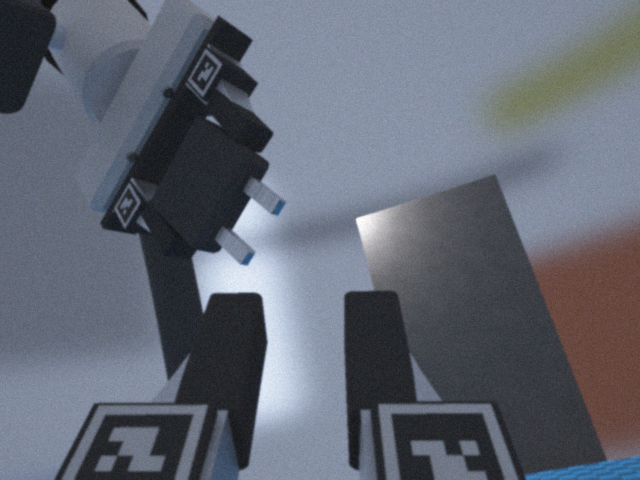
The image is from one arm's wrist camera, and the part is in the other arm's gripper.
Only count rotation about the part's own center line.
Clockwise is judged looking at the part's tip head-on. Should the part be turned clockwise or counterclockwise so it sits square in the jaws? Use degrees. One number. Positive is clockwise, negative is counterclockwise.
-3
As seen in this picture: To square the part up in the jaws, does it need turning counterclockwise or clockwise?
Counterclockwise
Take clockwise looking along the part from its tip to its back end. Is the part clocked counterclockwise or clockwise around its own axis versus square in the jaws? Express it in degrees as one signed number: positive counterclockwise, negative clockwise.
-3
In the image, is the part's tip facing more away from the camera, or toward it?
Toward
